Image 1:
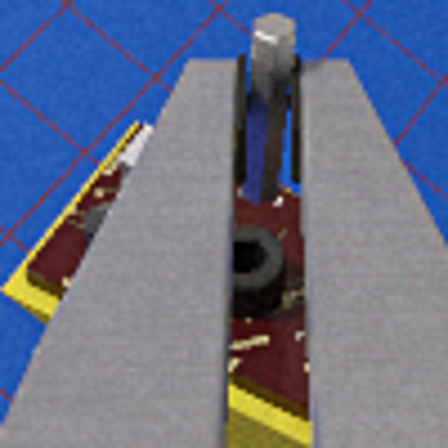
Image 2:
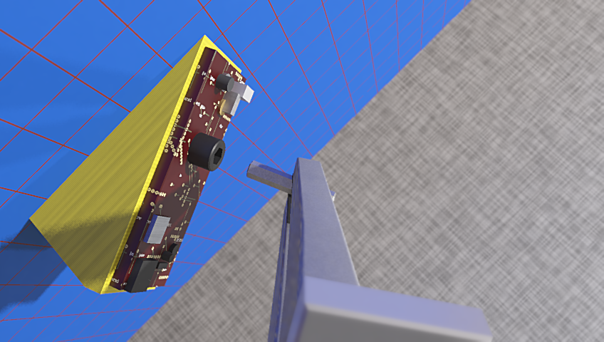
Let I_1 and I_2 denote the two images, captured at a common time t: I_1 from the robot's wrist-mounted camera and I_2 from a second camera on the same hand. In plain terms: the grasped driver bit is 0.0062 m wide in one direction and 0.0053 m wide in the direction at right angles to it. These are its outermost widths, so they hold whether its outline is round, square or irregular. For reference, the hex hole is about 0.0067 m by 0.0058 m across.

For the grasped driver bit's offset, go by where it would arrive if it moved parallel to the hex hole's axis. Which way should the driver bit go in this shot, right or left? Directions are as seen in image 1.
It should go left.

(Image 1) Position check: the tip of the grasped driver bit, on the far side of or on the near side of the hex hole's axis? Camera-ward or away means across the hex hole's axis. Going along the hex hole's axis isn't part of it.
Far side

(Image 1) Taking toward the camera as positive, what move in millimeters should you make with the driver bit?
3.6 mm

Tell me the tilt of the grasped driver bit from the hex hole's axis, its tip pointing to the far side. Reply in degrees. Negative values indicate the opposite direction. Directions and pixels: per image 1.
-7

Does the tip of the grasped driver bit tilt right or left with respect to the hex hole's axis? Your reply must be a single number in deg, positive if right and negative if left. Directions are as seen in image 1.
-5
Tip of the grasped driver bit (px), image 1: (259, 191)
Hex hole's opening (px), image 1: (246, 255)
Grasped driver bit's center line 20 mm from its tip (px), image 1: (269, 86)
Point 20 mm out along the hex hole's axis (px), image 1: (243, 170)
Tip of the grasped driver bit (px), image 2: (249, 168)
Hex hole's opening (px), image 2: (217, 156)
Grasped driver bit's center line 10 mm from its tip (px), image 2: (276, 179)
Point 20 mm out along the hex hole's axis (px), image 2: (271, 176)
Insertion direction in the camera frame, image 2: [-0.91, -0.34, 0.25]
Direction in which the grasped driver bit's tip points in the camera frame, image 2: [-0.93, -0.36, 0.10]
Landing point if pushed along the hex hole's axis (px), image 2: (222, 158)
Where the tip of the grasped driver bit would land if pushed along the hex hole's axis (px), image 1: (260, 234)
